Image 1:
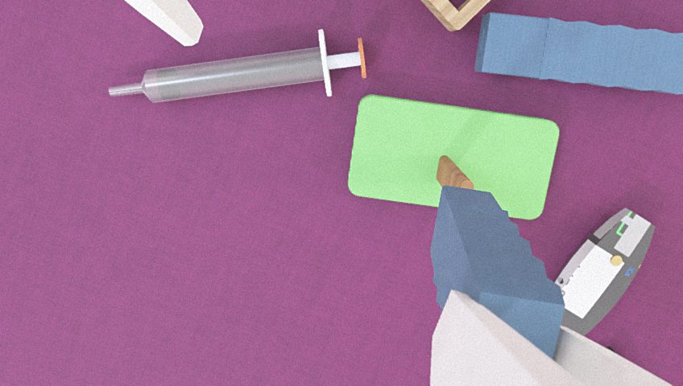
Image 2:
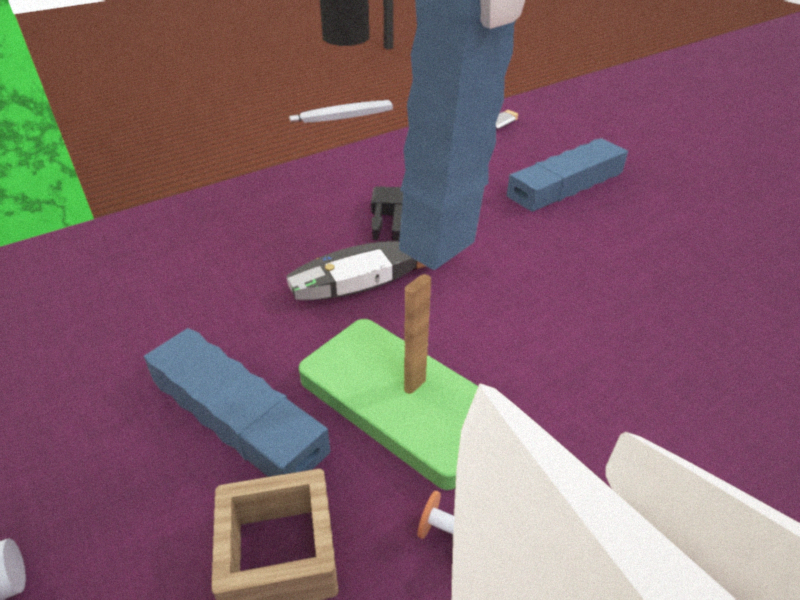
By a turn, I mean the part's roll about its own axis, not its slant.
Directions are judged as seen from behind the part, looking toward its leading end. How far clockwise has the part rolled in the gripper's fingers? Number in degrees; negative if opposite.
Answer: -11
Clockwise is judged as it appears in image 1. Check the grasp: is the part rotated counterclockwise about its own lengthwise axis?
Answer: Yes
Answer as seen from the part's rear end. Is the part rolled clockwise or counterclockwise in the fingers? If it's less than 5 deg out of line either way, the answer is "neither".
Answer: Counterclockwise
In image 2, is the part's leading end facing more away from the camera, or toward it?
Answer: Away
